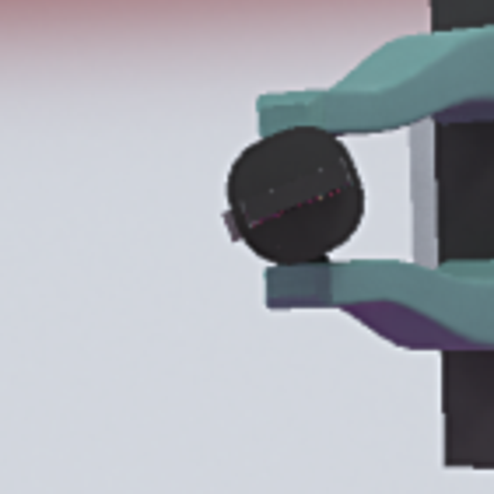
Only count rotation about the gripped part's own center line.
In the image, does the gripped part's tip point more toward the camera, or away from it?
Toward
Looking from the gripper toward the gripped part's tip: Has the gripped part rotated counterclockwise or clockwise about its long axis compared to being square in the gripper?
Clockwise
